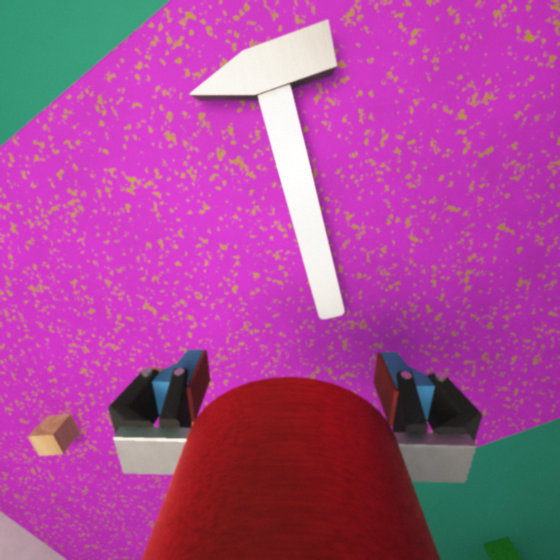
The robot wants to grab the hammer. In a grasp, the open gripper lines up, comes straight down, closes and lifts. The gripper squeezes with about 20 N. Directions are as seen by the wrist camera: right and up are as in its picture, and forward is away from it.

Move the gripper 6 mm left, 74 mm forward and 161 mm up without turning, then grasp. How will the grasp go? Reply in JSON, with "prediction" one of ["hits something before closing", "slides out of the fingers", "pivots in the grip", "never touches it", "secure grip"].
{"prediction": "secure grip"}

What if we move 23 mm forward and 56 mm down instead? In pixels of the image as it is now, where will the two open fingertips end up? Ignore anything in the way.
(217, 446) and (363, 449)

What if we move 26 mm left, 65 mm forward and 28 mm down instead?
(193, 379) and (311, 380)

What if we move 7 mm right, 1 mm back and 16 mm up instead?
(221, 335) and (389, 337)

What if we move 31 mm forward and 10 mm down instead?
(220, 367) and (359, 370)

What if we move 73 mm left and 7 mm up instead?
(73, 351) and (236, 353)

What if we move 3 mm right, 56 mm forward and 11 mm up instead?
(231, 328) and (355, 329)

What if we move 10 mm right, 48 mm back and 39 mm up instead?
(205, 296) and (440, 297)

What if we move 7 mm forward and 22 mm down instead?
(212, 400) and (370, 403)
